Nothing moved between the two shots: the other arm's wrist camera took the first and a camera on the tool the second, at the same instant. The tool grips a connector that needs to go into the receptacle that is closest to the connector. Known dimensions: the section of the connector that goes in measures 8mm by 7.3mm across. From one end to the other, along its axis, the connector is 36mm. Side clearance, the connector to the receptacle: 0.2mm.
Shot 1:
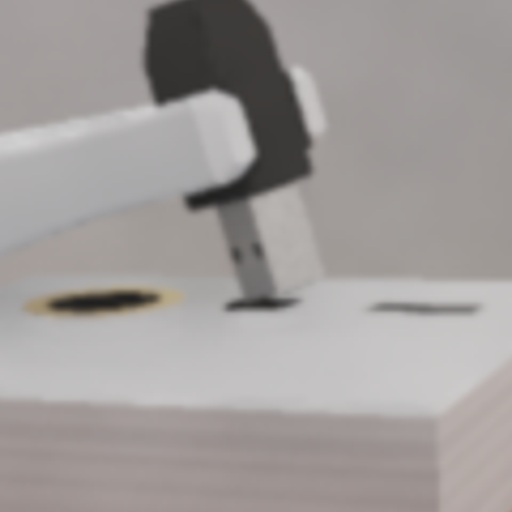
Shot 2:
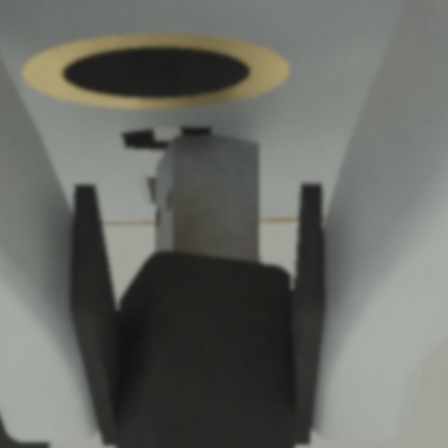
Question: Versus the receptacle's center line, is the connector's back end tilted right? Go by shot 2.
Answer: no
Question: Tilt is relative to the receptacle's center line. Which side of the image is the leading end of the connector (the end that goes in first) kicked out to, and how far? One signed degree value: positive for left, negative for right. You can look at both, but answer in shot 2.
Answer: -2°
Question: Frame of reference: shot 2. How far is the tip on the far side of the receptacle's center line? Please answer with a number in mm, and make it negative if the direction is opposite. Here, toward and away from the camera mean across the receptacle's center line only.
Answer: 1.5
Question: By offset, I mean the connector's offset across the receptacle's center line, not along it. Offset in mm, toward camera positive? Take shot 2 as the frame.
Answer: -1.5 mm
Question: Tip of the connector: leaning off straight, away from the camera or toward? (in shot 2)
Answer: Away
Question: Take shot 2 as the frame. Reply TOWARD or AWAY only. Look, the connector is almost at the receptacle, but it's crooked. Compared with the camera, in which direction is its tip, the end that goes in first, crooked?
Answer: AWAY
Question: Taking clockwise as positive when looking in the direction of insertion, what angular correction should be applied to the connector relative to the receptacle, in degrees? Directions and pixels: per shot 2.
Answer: -18°
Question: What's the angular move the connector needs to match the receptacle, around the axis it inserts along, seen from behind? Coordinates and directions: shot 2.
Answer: 18 degrees counterclockwise
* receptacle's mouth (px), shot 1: (258, 305)
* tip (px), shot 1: (281, 291)
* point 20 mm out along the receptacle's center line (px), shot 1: (249, 135)
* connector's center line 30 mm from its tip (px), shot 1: (207, 47)
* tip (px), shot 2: (204, 155)
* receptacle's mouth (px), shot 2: (167, 139)
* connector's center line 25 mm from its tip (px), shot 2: (203, 427)
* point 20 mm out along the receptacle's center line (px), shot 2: (172, 370)
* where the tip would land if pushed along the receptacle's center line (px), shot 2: (204, 143)
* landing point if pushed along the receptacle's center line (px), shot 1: (281, 300)
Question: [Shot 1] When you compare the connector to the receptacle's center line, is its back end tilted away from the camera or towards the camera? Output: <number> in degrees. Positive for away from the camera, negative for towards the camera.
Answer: 4
